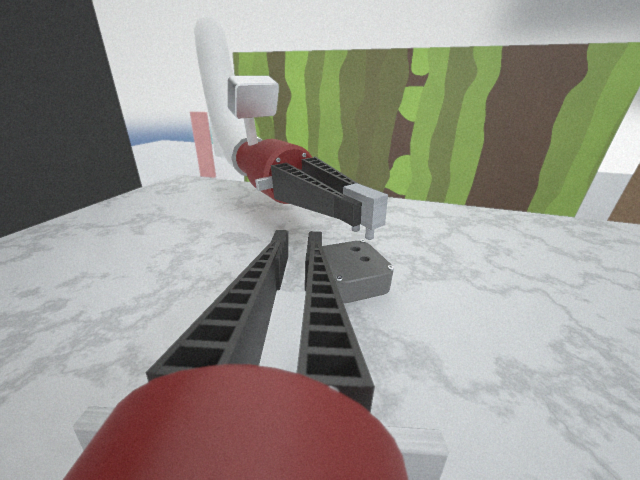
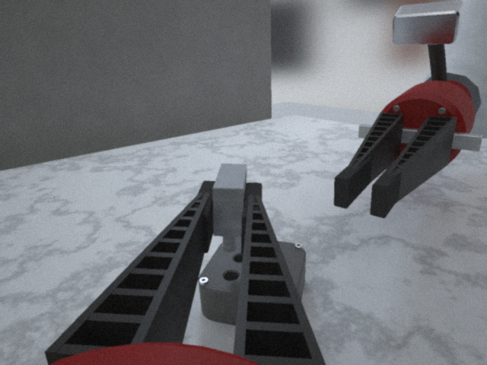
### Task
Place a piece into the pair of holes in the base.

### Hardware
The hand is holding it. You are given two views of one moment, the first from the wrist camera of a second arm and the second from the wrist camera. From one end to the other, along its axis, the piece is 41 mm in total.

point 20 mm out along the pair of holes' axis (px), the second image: (234, 237)
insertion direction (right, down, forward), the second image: [0.04, 0.93, 0.36]
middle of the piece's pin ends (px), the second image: (230, 240)
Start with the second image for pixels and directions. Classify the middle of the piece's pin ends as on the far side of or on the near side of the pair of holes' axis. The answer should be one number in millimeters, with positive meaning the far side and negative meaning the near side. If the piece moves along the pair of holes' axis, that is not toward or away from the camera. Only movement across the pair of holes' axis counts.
-1.3
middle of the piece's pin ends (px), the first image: (362, 234)
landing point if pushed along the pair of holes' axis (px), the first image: (360, 252)
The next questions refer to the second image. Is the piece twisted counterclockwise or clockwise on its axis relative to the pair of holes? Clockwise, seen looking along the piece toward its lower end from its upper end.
counterclockwise
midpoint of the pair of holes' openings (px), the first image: (359, 253)
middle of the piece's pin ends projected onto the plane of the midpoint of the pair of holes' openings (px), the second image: (232, 267)
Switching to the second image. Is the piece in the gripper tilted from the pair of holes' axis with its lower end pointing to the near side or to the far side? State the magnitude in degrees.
1.0° to the far side
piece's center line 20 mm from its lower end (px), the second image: (231, 209)
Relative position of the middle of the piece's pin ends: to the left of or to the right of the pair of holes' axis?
left
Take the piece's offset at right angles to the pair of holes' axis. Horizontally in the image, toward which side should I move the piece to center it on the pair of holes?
The right.
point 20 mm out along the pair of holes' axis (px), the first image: (362, 233)
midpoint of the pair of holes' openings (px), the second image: (235, 266)
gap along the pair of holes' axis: 18.6 mm
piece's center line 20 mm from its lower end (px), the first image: (363, 213)
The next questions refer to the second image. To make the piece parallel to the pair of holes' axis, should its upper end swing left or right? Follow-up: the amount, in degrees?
3.5° left
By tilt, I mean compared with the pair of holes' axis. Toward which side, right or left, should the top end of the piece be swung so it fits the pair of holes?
left
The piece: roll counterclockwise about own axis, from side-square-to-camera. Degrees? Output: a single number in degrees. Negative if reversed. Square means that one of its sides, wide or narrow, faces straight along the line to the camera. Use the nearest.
-4.7
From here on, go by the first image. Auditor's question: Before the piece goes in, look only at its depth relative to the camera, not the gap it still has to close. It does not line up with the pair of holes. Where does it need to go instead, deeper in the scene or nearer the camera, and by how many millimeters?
Nearer the camera, 2.4 mm
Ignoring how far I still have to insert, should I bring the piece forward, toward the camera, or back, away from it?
I should bring it forward.
